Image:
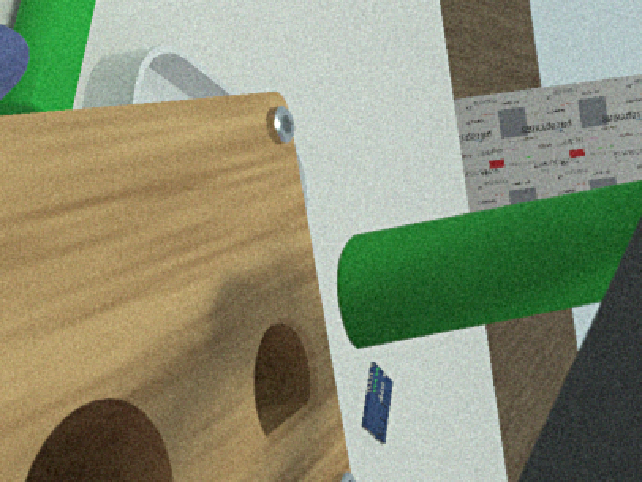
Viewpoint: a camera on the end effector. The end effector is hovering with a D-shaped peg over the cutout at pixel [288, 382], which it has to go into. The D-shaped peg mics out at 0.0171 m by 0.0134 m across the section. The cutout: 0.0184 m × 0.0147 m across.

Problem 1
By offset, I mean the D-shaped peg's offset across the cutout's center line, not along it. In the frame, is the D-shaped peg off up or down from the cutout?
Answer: up
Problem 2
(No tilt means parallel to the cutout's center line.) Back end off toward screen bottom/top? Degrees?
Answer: Toward screen top, 3°
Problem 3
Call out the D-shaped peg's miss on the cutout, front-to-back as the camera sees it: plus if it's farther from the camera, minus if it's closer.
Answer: -21 mm
